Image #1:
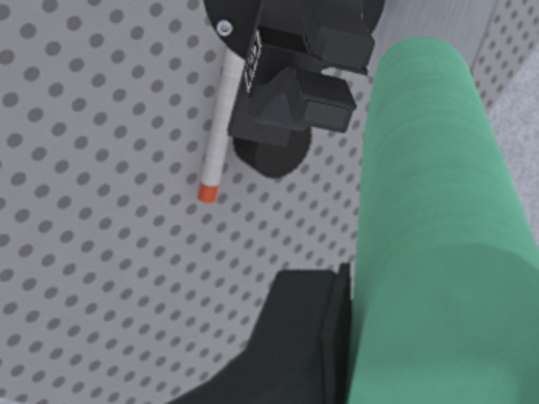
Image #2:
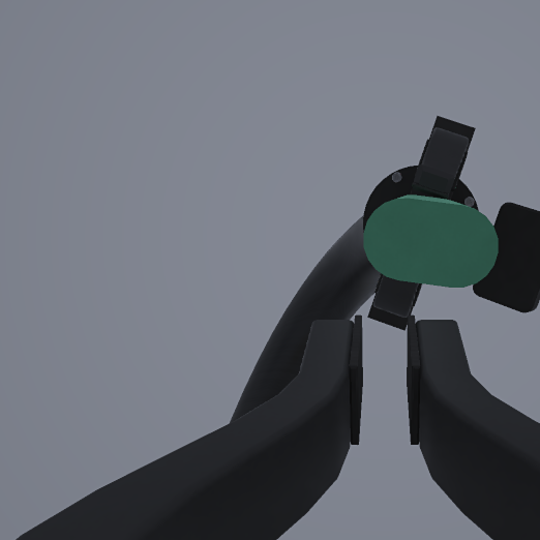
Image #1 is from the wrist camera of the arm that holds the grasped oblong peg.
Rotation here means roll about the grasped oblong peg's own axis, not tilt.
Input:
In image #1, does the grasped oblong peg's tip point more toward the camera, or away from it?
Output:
Away
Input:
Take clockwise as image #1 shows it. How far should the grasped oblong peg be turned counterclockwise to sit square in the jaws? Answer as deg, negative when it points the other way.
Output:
11.5
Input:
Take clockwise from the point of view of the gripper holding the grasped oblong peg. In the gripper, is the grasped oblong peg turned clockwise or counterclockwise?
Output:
Clockwise
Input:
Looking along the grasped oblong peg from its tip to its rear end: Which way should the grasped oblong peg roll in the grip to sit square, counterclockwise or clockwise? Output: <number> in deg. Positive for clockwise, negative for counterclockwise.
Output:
11.5
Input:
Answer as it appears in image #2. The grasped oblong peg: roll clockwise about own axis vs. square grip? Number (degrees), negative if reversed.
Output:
-11.5
